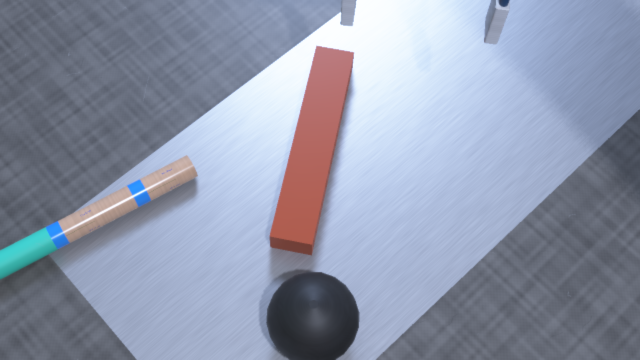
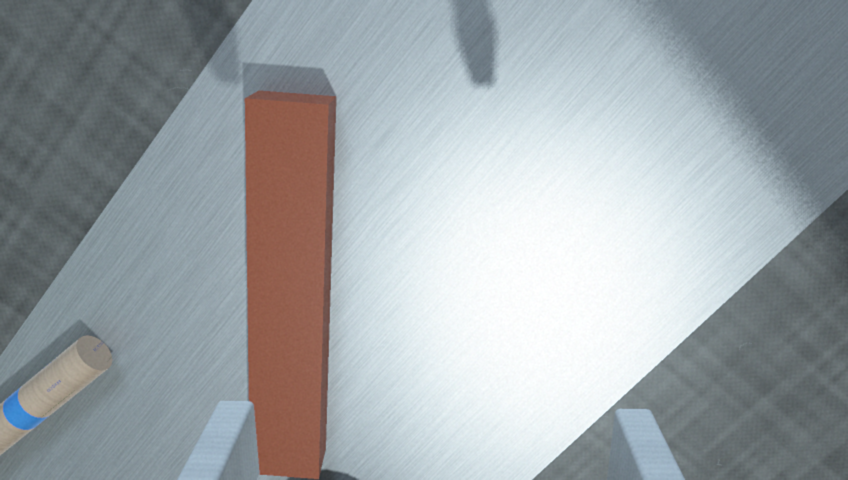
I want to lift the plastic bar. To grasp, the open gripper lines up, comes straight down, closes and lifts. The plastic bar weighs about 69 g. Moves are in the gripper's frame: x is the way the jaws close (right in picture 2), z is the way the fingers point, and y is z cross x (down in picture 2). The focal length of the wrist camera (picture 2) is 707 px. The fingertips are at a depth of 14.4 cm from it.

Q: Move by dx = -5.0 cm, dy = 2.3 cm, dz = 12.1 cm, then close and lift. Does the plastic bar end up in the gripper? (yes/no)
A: yes
